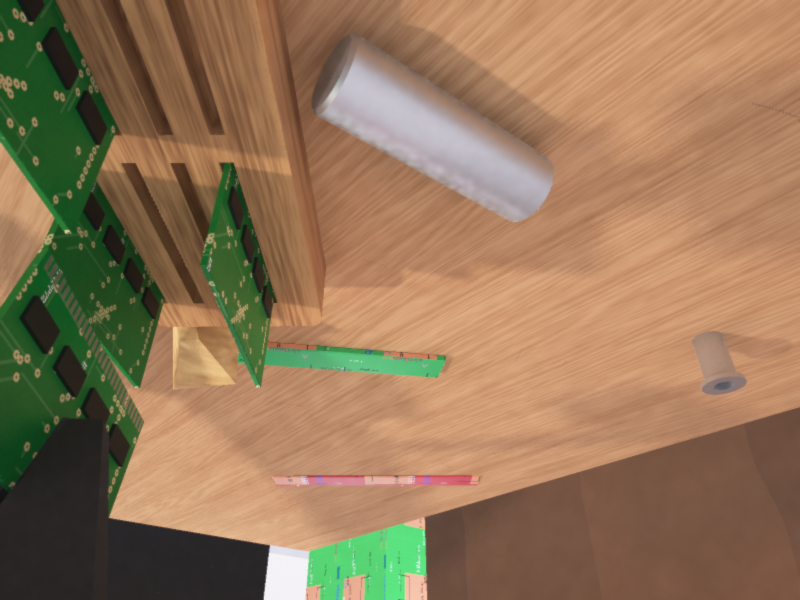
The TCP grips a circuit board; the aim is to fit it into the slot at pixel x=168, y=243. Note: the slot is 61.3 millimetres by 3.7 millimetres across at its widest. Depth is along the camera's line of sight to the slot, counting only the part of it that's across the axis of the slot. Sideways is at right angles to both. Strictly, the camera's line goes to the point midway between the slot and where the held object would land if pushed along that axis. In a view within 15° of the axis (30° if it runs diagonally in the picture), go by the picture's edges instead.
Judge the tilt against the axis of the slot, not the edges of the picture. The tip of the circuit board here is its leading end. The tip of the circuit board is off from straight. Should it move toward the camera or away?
toward
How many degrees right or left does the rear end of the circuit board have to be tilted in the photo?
5° right.
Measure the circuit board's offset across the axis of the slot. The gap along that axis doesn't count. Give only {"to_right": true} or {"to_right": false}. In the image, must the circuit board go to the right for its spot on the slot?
{"to_right": true}
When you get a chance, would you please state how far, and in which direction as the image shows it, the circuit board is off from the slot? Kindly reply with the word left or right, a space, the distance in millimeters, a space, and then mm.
left 8.0 mm
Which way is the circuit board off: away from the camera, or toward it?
toward
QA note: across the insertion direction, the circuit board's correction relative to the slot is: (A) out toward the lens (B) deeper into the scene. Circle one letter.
B
